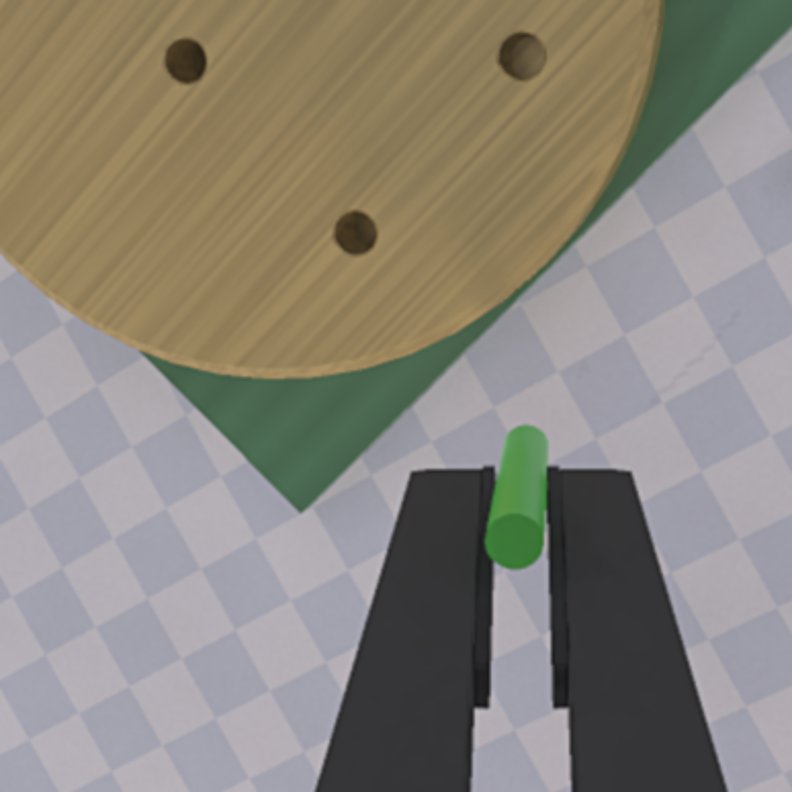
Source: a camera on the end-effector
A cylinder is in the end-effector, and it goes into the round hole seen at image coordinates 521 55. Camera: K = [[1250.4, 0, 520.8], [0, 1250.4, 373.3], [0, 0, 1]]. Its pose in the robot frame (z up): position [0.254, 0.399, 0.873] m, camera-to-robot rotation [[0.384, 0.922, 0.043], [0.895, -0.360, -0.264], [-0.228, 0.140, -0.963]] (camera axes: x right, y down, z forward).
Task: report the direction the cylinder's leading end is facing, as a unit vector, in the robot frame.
[-0.12, -0.16, -0.98]
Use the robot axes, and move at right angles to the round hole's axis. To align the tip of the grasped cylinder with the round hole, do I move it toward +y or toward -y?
+y
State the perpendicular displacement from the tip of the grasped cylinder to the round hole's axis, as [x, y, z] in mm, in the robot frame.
[-36.6, 13.4, 2.5]
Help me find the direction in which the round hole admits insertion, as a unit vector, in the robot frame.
[-0.08, -0.03, -1.00]
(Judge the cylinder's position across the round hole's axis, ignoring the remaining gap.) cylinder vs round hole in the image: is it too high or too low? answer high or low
low
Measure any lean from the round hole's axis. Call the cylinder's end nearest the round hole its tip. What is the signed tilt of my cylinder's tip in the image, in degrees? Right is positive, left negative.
-8°
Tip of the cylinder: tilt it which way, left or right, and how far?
8° to the right
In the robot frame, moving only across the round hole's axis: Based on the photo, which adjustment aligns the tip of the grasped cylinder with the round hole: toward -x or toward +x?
-x
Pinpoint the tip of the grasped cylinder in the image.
[526, 446]
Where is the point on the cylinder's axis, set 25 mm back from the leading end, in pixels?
[517, 523]
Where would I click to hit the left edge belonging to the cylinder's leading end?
[503, 446]
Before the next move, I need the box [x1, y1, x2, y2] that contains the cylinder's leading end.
[503, 424, 548, 468]
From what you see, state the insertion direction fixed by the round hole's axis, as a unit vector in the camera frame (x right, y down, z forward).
[0.17, -0.20, 0.96]
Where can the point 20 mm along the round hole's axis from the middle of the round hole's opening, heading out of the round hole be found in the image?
[482, 45]
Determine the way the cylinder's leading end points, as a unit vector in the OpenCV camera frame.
[0.03, -0.19, 0.98]
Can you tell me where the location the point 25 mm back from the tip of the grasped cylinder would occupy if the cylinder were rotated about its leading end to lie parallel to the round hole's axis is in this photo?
[475, 525]
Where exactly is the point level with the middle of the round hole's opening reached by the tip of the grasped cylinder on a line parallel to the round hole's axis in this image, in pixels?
[544, 418]
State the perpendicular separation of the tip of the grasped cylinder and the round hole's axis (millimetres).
39.0 mm
